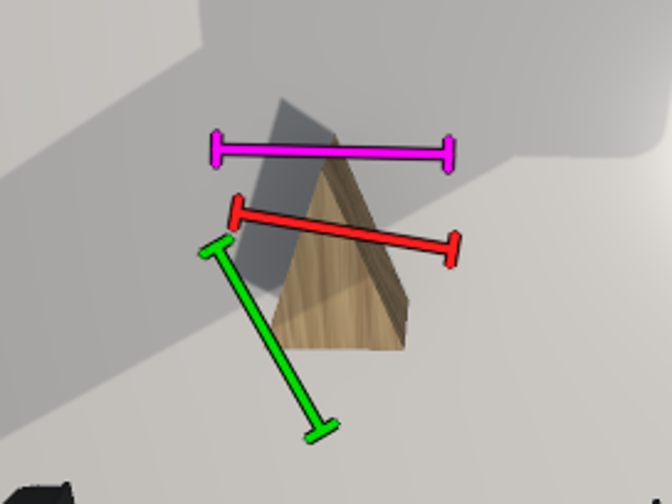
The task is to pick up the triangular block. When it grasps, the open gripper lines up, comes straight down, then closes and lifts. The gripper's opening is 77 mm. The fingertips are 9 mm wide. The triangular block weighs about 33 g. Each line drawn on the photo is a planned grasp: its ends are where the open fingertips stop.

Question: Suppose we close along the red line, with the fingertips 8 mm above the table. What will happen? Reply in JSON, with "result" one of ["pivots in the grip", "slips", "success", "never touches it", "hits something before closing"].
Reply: {"result": "success"}
